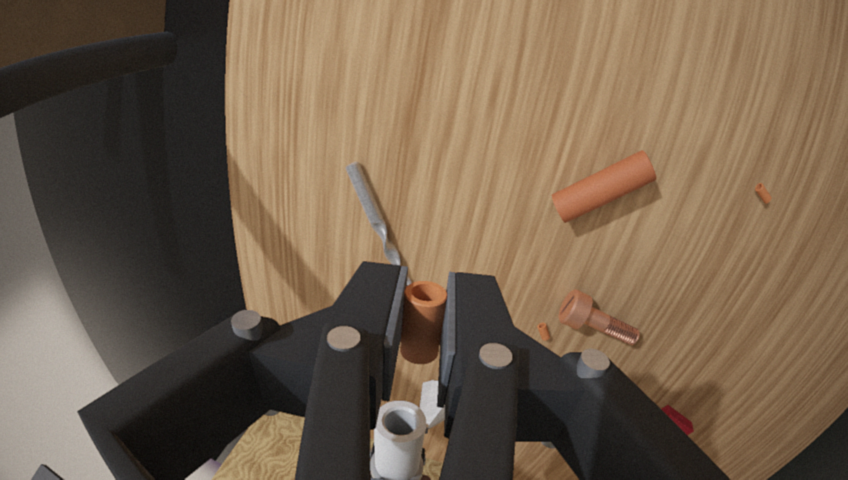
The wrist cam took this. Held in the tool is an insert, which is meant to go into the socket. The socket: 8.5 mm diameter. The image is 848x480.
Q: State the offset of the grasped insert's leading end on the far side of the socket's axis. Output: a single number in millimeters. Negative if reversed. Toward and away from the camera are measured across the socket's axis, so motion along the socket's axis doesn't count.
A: -0.1
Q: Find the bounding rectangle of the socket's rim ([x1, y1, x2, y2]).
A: [384, 408, 416, 434]
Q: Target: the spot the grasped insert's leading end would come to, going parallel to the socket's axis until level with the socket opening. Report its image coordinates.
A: [411, 422]
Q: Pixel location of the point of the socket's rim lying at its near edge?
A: [399, 434]
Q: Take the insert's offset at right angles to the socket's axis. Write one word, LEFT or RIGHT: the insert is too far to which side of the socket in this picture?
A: RIGHT
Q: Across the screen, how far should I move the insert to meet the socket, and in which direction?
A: 2.7 mm to the left
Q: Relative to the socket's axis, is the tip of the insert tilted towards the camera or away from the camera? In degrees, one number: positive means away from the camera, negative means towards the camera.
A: 0
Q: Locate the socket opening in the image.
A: [400, 420]
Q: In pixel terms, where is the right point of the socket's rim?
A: [416, 422]
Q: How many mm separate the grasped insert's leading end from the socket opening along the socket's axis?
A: 27.0 mm
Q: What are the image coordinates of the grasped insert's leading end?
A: [419, 350]
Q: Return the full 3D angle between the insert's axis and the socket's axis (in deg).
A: 0 degrees
